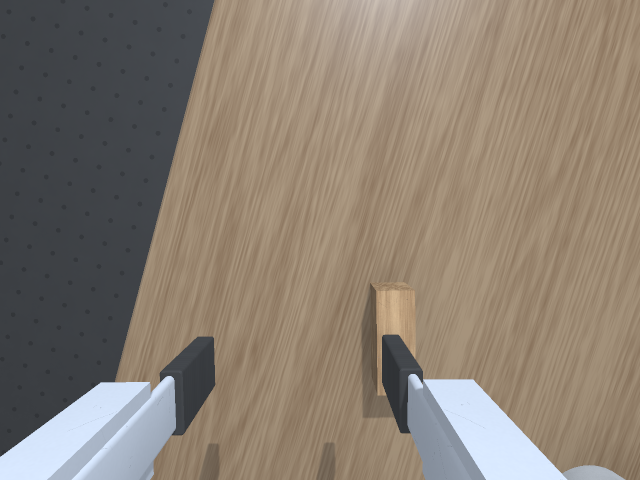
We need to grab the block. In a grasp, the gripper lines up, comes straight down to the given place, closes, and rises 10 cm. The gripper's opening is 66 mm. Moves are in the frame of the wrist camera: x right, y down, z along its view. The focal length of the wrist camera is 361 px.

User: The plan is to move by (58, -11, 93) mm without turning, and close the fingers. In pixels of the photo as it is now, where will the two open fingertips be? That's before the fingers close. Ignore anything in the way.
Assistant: (344, 296) and (446, 295)

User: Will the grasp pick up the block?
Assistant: Yes.

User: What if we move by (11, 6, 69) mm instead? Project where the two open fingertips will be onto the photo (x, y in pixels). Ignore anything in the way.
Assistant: (267, 332) and (380, 331)

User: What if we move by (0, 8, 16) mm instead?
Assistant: (225, 366) and (375, 365)

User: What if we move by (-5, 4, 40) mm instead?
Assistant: (228, 342) and (358, 341)

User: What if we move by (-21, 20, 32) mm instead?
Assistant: (191, 379) and (327, 378)
